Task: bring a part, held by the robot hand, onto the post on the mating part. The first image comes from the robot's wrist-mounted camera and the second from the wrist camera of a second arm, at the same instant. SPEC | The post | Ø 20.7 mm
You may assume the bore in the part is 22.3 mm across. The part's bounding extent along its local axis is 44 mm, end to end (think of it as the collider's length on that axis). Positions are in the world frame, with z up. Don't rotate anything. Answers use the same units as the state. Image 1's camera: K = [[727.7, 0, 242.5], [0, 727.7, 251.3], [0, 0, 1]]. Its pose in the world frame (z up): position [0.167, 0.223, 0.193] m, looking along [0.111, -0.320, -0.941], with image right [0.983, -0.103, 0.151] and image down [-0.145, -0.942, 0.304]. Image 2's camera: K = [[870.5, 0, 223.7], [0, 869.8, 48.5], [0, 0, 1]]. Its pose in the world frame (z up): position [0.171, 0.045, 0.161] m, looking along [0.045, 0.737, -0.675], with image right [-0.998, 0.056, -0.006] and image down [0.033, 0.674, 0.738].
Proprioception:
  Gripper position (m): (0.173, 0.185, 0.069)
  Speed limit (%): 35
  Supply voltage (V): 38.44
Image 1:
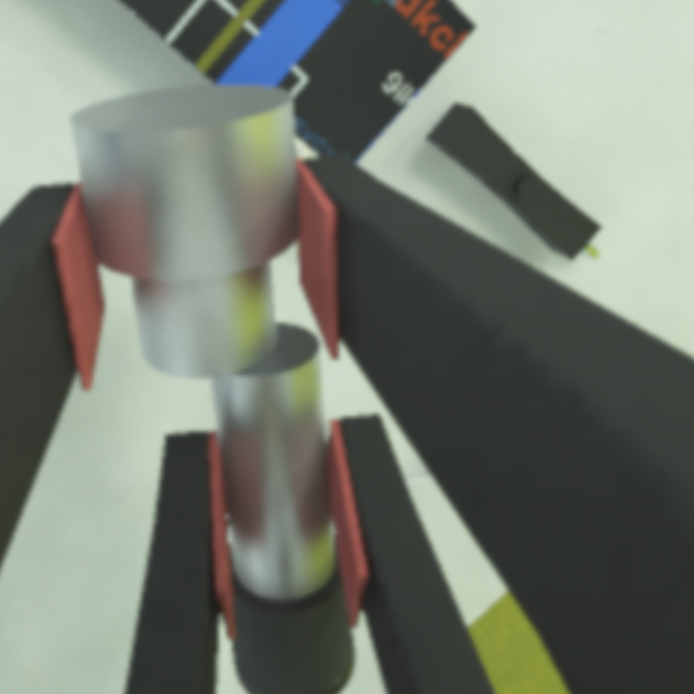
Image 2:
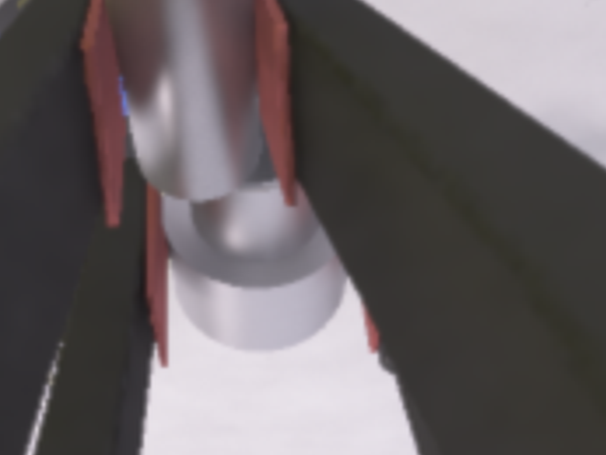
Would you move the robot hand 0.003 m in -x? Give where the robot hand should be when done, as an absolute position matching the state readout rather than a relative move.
(0.170, 0.185, 0.069)
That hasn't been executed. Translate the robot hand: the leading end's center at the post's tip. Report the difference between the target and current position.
(0.009, -0.001, 0.004)
